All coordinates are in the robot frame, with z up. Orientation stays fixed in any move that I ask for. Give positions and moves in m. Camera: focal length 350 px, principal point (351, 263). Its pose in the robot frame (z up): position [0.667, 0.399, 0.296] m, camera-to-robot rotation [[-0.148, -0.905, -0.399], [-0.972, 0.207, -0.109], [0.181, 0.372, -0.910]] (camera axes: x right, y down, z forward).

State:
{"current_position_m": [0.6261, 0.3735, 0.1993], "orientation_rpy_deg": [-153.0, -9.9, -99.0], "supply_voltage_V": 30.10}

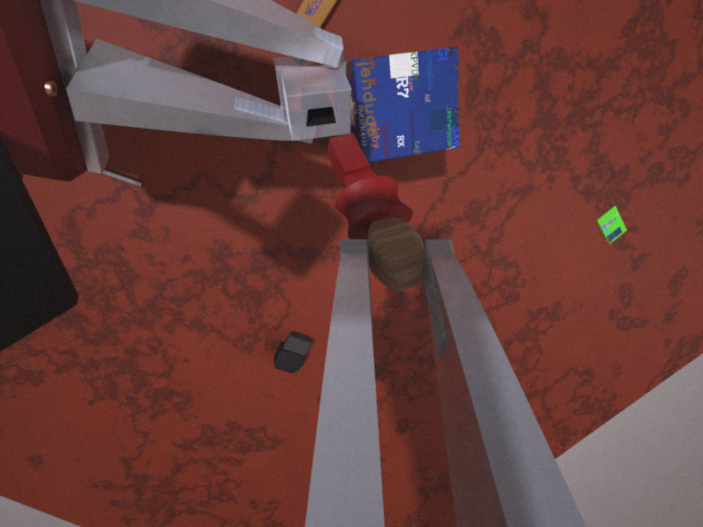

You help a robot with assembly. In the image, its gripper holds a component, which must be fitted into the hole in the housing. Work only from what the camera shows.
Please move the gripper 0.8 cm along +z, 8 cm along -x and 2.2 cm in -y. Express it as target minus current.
[-0.0800, -0.0220, 0.0080]
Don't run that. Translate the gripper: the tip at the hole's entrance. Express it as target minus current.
[0.0097, 0.0050, -0.0072]
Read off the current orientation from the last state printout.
[-153.0, -9.9, -99.0]
